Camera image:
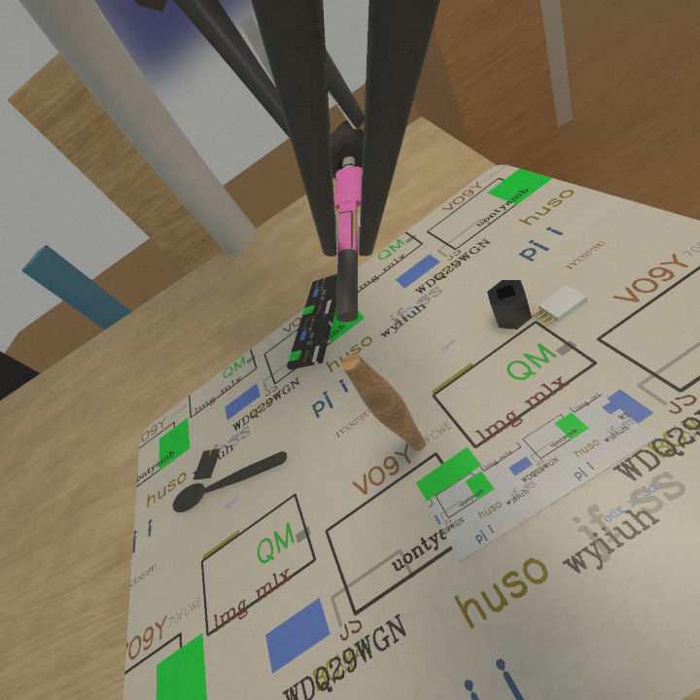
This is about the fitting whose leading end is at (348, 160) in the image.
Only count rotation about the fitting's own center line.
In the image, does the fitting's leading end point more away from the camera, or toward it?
away
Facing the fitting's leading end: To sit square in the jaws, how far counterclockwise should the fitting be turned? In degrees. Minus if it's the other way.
12
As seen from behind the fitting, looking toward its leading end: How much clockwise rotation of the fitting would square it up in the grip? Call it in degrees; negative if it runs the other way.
12
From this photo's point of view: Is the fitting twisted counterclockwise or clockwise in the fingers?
counterclockwise
